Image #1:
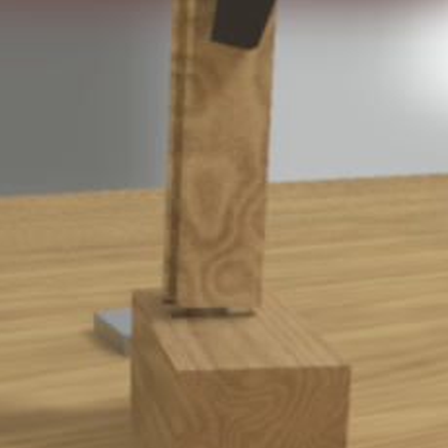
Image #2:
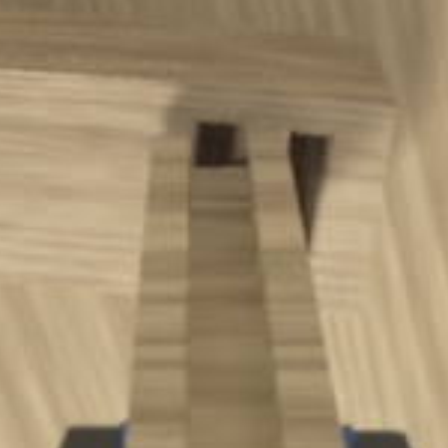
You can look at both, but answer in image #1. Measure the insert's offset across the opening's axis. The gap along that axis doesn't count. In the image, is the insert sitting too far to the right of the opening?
Yes

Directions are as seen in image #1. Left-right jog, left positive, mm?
1.2 mm

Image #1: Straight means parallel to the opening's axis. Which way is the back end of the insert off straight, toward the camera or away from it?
Away from the camera, by 3°.

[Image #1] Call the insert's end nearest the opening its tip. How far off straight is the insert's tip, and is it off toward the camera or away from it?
3°, toward the camera

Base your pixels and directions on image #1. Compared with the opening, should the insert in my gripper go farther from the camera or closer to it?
It should go farther from the camera.

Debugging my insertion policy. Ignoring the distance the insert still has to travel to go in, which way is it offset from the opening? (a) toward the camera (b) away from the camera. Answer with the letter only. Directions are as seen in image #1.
a

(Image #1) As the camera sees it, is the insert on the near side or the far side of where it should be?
the near side
